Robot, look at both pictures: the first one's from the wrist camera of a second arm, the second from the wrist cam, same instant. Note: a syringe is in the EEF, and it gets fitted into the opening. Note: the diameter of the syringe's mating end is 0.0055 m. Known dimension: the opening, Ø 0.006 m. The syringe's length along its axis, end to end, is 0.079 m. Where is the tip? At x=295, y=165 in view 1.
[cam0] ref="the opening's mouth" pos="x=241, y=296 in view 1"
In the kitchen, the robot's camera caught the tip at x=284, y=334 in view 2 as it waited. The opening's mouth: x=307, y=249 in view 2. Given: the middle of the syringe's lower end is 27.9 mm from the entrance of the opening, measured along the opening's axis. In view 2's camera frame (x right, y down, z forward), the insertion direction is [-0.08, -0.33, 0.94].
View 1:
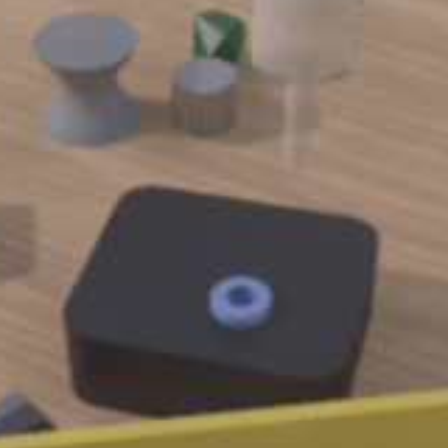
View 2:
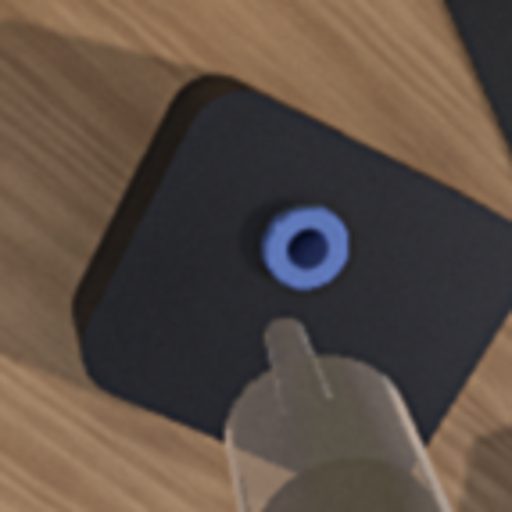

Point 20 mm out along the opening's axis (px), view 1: x=242, y=215
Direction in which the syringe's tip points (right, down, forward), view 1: [-0.01, 0.83, 0.55]
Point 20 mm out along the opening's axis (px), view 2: x=350, y=293
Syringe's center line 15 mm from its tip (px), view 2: x=306, y=405
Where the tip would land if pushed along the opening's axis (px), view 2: x=235, y=266
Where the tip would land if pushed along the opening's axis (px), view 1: x=290, y=281

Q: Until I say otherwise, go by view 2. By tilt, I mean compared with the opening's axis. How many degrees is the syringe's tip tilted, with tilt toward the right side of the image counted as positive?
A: 4°

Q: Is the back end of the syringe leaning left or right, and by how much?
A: Left, 4°

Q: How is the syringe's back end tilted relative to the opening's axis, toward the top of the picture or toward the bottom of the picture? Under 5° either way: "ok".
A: Down

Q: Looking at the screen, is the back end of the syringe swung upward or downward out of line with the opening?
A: downward
